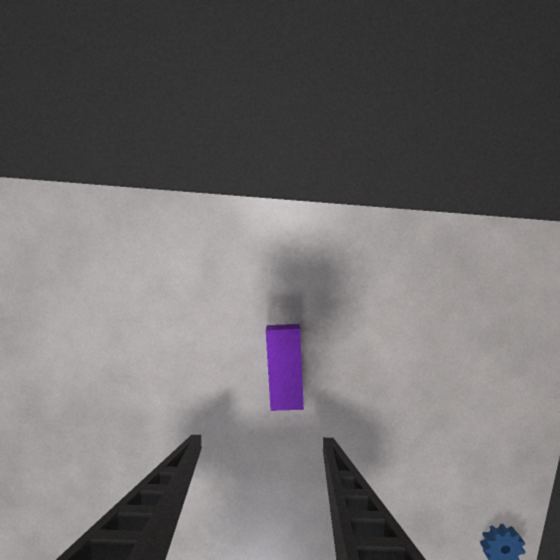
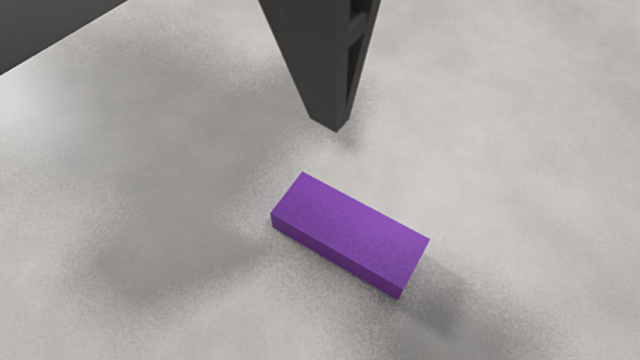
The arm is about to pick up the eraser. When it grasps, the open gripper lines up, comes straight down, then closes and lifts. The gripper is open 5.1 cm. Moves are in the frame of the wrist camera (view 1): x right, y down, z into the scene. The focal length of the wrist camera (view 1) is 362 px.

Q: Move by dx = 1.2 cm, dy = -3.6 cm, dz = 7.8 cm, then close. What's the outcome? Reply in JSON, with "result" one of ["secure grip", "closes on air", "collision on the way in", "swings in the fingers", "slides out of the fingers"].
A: {"result": "secure grip"}

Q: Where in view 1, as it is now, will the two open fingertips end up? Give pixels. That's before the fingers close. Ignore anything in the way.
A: [246, 330] and [326, 331]

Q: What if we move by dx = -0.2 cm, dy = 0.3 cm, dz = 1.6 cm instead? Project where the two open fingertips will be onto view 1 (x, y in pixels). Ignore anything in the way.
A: [205, 432] and [314, 434]

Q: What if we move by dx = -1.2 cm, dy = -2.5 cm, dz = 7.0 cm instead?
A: [206, 350] and [289, 352]

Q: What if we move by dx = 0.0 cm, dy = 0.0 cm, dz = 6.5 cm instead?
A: [225, 393] and [309, 394]

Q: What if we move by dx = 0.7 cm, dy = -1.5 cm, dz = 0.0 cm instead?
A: [218, 406] and [339, 408]

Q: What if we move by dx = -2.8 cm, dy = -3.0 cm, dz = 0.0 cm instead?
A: [136, 370] and [257, 372]

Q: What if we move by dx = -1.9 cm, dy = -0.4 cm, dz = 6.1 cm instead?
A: [190, 389] and [277, 391]

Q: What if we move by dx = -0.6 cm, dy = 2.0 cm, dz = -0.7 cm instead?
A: [182, 500] and [309, 503]
